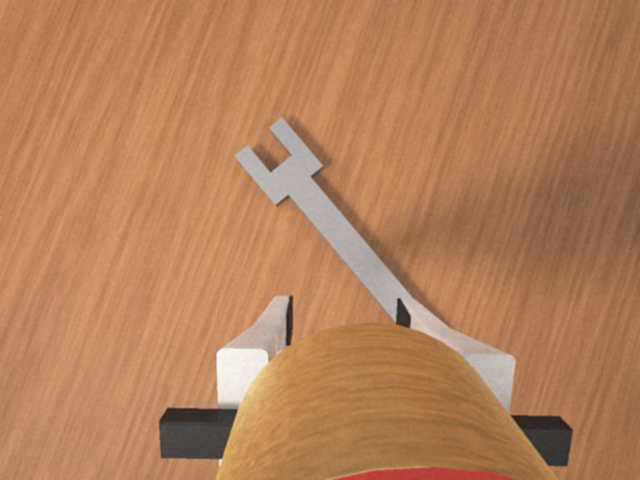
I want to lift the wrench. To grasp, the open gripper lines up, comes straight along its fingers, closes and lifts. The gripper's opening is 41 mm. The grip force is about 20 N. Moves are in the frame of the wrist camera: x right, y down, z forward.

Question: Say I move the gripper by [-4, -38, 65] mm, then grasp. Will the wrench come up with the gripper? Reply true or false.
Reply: false

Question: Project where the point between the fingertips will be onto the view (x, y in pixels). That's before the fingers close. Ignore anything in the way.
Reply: [330, 226]

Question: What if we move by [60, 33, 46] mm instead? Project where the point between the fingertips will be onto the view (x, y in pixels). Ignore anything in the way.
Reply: [457, 362]

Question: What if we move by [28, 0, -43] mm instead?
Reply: [447, 342]

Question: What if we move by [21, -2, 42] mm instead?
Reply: [380, 294]

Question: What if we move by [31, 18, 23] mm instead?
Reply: [409, 345]
